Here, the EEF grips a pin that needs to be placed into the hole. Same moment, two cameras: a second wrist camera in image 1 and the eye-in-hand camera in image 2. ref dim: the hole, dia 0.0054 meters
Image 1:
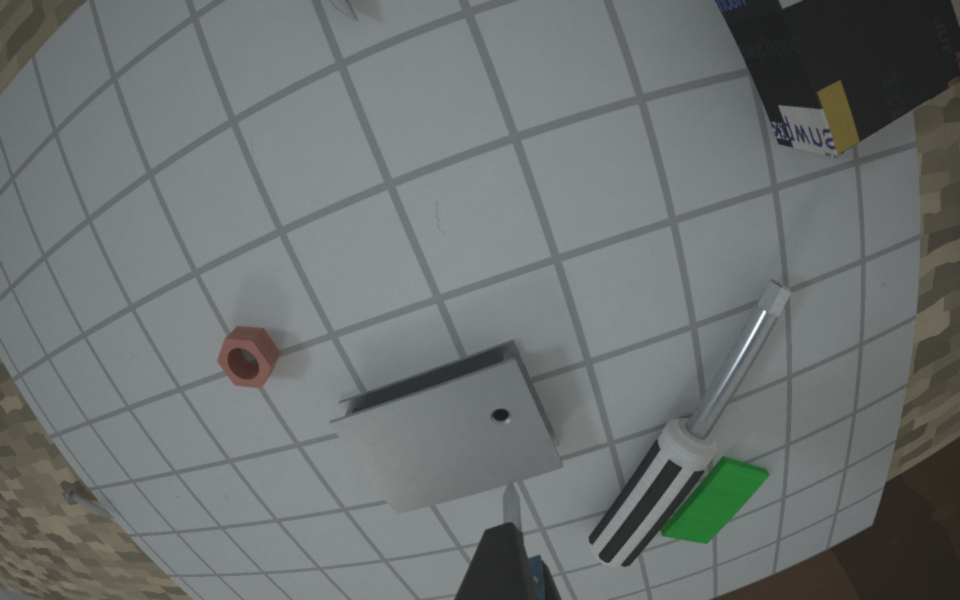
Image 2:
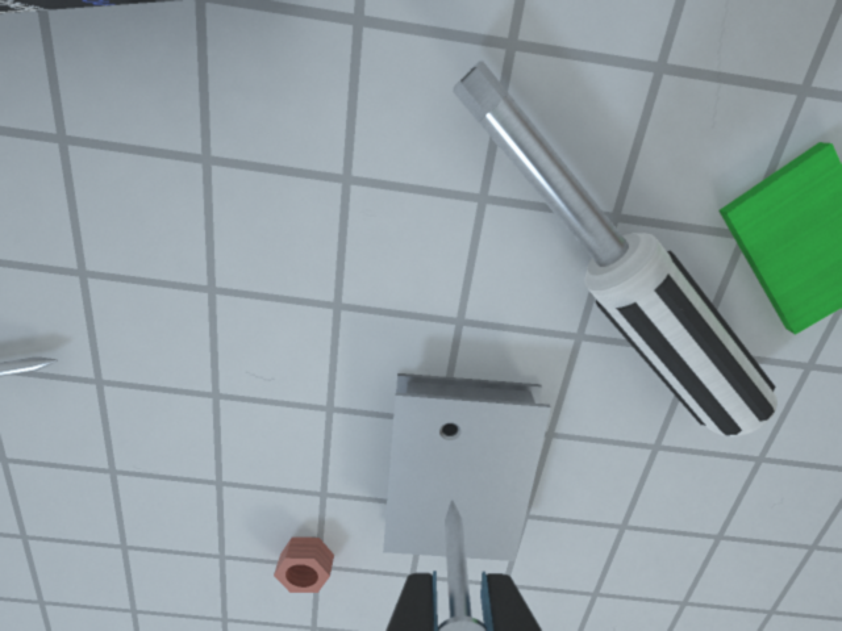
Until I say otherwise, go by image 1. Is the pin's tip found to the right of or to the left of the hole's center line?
Right
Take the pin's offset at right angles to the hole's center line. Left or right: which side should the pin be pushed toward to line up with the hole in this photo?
left
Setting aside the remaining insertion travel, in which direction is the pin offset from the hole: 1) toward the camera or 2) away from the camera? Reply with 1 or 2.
1
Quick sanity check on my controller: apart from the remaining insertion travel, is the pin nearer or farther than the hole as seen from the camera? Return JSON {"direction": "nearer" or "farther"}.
{"direction": "nearer"}
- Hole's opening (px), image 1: [501, 416]
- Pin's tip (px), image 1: [510, 480]
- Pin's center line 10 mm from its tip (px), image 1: [511, 506]
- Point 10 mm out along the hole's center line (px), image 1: [501, 435]
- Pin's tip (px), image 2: [452, 500]
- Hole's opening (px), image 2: [450, 431]
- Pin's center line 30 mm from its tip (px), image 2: [460, 612]
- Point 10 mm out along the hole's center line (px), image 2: [451, 452]
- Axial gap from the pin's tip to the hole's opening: 0.0322 m
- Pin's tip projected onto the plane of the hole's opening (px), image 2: [446, 425]
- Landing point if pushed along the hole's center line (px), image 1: [506, 411]
